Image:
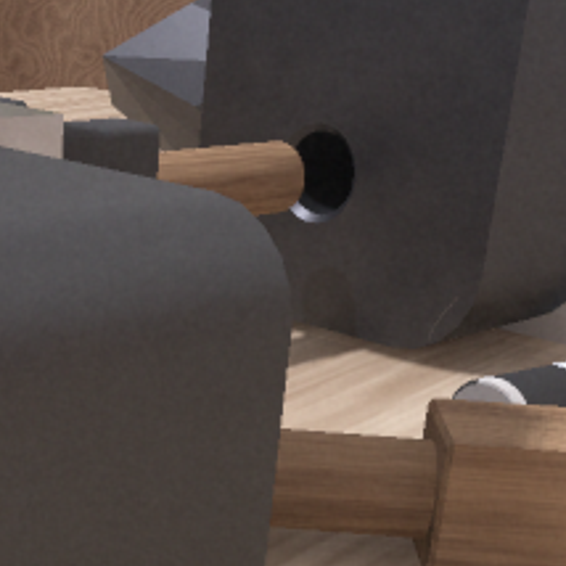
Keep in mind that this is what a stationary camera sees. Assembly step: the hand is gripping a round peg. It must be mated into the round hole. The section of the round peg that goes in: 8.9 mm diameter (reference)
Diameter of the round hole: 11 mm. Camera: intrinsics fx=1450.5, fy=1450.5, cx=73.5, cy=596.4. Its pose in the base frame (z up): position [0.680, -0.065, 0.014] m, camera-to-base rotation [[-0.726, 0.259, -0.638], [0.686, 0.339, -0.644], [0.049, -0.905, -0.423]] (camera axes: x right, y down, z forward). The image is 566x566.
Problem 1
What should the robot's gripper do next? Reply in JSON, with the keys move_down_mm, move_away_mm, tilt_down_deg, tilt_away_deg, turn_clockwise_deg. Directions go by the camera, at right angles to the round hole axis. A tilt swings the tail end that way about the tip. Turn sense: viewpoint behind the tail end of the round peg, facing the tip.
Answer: {"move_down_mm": 0.1, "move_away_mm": 0.2, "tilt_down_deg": 0, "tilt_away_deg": 0, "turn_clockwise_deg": 0}
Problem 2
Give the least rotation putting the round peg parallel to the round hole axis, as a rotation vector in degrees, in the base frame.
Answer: [0, 0, 0]
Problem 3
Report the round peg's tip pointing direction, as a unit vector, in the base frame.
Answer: [-1.00, 0.00, 0.00]
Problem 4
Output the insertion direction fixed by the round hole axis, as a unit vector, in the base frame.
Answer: [-1.00, 0.00, 0.00]
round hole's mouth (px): (316, 173)
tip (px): (277, 177)
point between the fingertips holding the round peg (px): (66, 211)
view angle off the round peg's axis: 39 degrees
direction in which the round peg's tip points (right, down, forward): [0.73, -0.26, 0.64]
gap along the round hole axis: 8.5 mm
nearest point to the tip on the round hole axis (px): (276, 178)
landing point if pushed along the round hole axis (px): (317, 172)
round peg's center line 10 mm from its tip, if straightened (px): (226, 182)
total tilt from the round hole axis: 0 degrees
